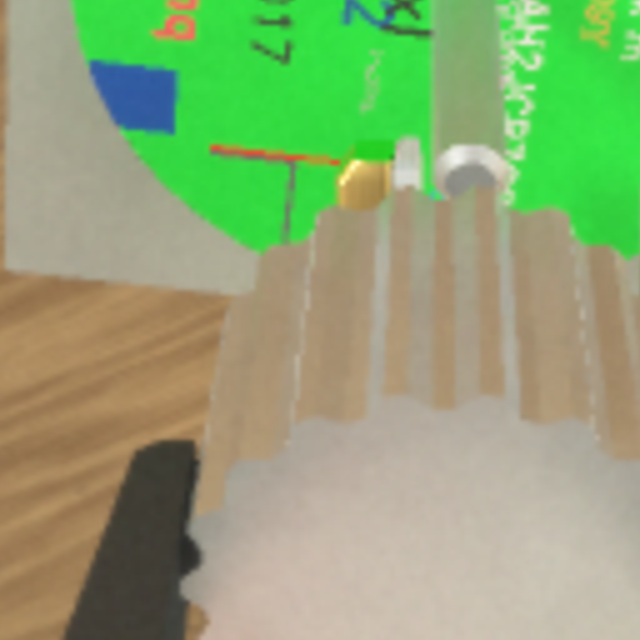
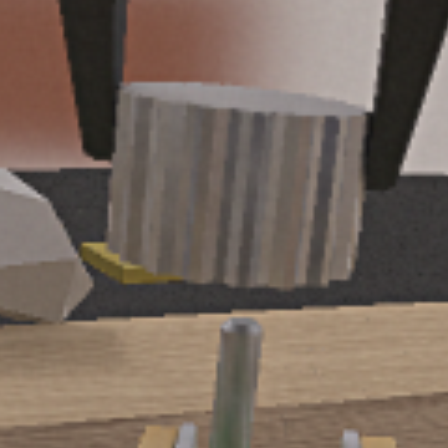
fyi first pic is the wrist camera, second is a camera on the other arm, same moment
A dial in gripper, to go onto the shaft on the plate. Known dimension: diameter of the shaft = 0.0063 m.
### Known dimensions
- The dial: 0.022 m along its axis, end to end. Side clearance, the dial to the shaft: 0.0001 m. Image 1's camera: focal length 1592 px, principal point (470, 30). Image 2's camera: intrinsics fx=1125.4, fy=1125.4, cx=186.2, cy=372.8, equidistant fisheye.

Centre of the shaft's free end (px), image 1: (470, 183)
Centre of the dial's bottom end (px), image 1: (441, 364)
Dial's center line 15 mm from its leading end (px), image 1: (440, 511)
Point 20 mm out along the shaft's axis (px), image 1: (475, 349)
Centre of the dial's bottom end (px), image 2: (230, 254)
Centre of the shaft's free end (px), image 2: (243, 320)
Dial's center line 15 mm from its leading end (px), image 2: (240, 146)
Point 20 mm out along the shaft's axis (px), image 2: (257, 187)
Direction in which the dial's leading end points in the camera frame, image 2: [-0.09, 0.94, 0.34]
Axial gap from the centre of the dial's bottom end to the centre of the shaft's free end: 11.8 mm
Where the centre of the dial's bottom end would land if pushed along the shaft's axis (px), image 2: (221, 336)
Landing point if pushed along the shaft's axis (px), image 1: (441, 267)
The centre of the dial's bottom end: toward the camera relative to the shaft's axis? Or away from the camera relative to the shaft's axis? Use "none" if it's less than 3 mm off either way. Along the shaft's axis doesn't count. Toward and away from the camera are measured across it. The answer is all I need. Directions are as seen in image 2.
Toward
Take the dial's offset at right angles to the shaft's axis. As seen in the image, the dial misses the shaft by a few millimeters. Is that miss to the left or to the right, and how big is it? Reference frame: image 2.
To the left, 2.8 mm
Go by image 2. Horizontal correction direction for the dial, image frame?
right
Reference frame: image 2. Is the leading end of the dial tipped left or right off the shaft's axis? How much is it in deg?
0 degrees
